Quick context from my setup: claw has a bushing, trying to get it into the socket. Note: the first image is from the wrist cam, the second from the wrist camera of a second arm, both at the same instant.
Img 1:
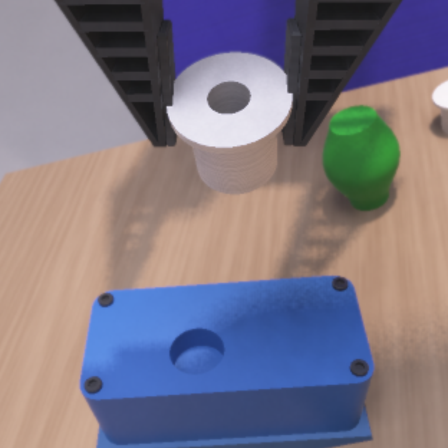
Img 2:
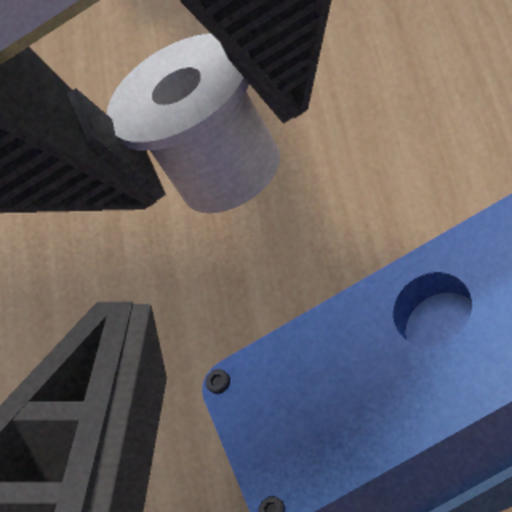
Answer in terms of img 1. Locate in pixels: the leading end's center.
(236, 161)
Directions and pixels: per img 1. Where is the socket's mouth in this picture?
(196, 350)
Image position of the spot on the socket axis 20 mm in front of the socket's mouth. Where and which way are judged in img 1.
(190, 317)
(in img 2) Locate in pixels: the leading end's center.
(230, 173)
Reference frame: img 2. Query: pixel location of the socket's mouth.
(432, 308)
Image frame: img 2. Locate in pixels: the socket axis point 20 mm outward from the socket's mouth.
(410, 272)
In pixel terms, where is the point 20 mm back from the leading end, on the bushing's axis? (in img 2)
(179, 90)
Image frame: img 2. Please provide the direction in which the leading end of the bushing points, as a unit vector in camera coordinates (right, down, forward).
[0.35, 0.58, 0.73]
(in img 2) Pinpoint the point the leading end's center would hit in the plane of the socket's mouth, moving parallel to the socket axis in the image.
(366, 347)
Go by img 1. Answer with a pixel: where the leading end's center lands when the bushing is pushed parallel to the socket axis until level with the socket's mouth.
(248, 346)
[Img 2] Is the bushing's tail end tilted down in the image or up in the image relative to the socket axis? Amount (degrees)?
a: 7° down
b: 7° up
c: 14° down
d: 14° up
d
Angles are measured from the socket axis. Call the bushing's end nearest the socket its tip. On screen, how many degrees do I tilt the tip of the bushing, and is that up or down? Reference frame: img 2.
14°, up
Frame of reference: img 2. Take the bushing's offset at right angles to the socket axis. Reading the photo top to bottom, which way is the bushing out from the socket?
Toward the bottom
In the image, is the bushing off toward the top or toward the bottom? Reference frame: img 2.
Bottom
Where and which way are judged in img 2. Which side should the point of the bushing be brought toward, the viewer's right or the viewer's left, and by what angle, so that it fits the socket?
The viewer's left, 4°
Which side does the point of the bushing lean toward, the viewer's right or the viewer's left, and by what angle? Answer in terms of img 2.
The viewer's right, 4°
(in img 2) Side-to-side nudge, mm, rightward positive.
17.0 mm
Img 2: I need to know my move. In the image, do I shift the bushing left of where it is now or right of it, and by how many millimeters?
Right of it, 17.0 mm
